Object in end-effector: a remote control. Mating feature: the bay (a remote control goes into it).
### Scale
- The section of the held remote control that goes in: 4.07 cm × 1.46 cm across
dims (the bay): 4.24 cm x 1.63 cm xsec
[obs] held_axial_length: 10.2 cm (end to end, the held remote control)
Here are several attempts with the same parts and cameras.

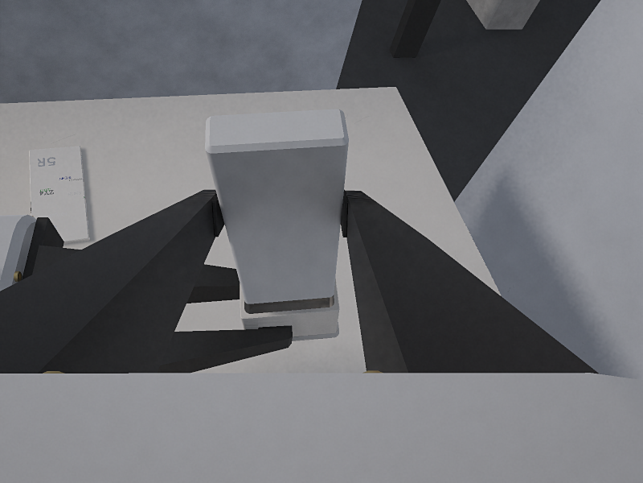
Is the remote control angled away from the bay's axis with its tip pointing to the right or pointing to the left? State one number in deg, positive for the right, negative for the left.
0
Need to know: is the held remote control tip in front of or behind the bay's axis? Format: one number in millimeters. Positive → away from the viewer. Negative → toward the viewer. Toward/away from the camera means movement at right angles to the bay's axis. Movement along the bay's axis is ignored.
0.1
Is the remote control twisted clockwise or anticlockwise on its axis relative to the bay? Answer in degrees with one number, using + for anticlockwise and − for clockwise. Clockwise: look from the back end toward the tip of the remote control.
0
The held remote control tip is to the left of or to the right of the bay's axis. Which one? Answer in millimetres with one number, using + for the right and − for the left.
0.1

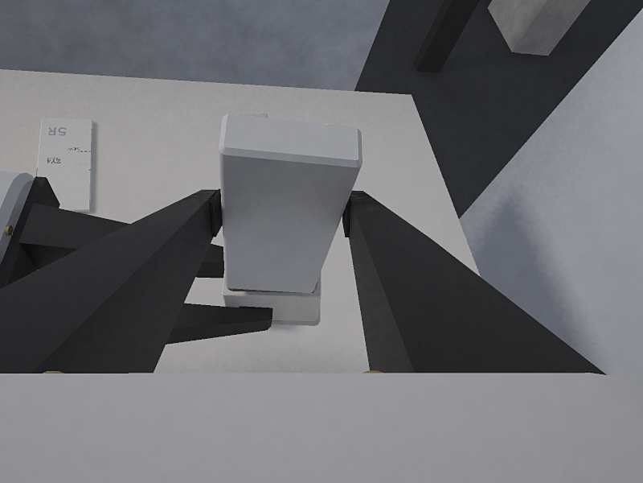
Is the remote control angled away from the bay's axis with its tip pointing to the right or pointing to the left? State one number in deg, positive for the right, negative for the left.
-5
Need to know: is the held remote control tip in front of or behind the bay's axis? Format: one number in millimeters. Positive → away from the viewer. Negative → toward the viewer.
-2.7
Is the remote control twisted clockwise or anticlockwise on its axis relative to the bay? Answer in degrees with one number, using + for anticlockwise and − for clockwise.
0
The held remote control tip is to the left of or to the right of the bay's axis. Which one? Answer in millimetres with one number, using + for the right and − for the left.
-1.1

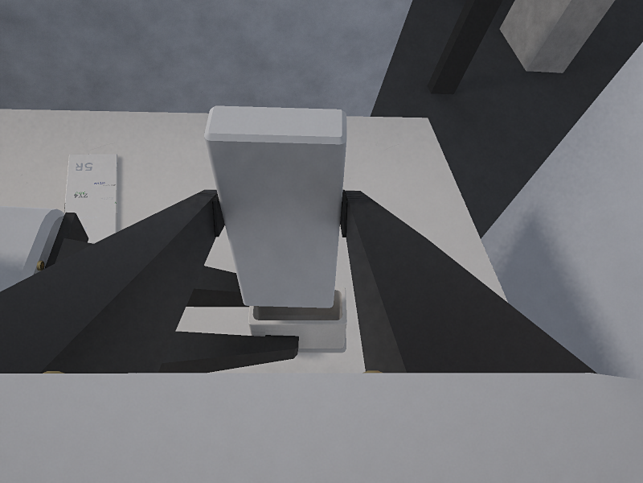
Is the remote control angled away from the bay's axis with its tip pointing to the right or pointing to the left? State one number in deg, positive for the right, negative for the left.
0
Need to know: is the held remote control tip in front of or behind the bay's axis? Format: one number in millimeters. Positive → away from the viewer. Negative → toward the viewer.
-0.3
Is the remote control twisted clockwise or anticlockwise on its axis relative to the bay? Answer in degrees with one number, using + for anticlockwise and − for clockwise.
-2
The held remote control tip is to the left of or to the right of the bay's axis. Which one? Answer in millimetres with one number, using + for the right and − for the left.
-3.9

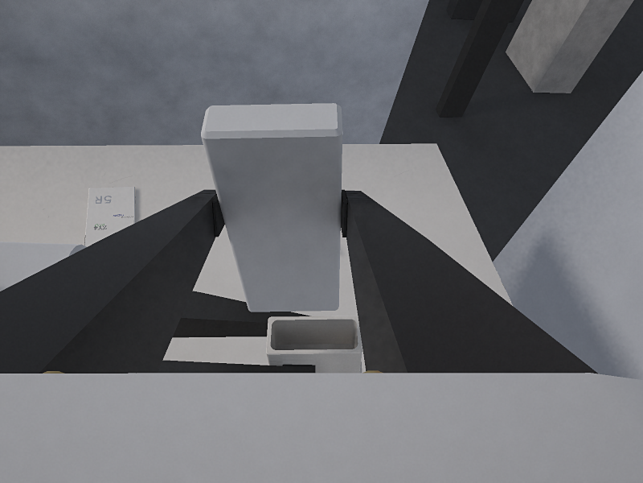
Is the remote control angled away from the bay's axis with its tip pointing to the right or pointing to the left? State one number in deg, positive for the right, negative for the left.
0
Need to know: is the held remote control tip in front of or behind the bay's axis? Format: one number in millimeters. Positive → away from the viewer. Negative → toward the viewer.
5.5
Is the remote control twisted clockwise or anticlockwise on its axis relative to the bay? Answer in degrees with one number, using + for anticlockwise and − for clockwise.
0
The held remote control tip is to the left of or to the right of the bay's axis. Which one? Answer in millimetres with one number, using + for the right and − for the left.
-8.2
